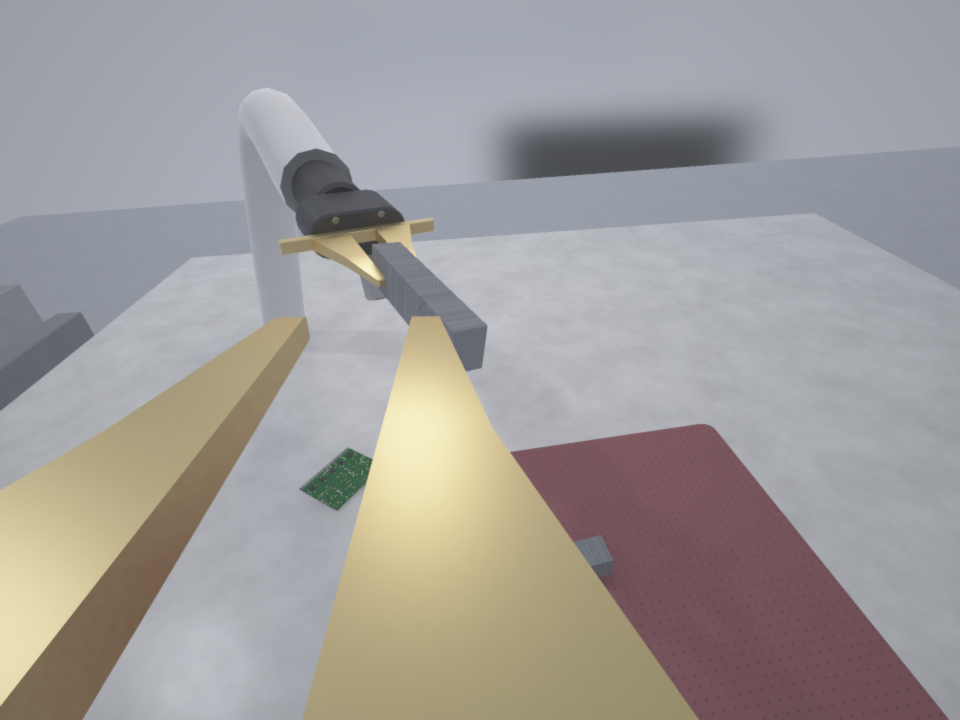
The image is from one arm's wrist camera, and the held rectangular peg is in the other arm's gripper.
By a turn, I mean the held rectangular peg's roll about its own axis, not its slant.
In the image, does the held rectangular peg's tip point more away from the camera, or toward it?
toward
